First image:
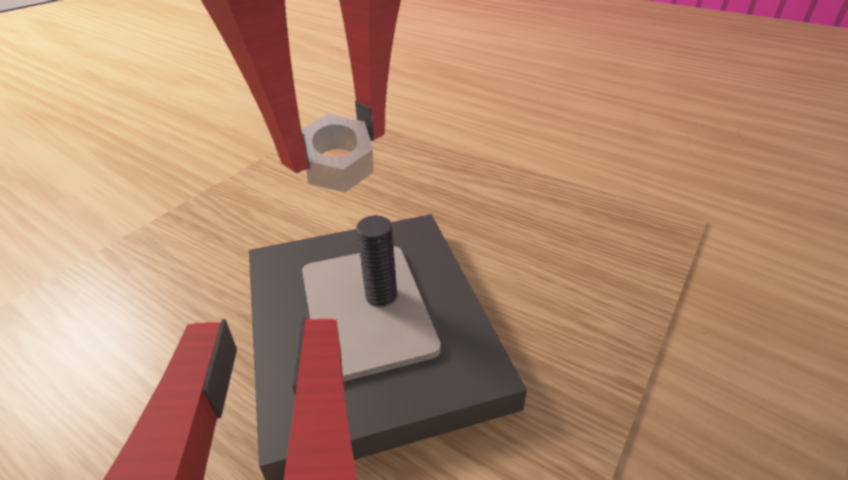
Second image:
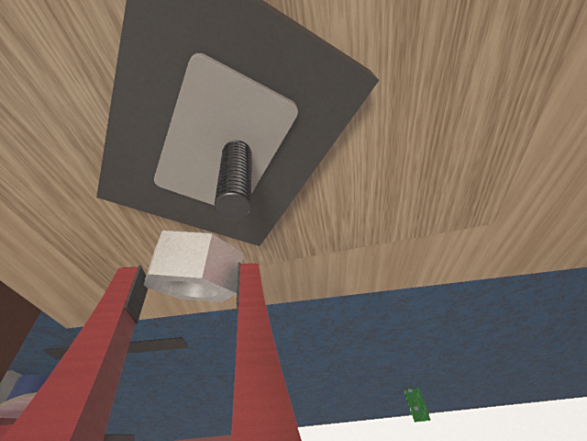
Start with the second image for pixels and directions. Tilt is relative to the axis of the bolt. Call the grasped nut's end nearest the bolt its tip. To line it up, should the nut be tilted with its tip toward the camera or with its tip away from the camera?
Tilt it 18° with its tip away from the camera.

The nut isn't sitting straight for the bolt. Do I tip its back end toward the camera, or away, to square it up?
Toward

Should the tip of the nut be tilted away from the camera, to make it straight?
Yes

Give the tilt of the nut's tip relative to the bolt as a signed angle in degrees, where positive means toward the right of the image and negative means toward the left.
+4°

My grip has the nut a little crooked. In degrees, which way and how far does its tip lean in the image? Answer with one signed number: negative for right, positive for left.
-4°

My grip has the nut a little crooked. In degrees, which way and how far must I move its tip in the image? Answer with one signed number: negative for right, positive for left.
4°

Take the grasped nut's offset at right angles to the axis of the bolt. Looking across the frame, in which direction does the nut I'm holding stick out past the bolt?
To the left.

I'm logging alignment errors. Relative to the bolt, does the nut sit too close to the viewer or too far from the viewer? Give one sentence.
It sits too close to the viewer.

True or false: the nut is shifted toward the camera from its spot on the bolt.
True
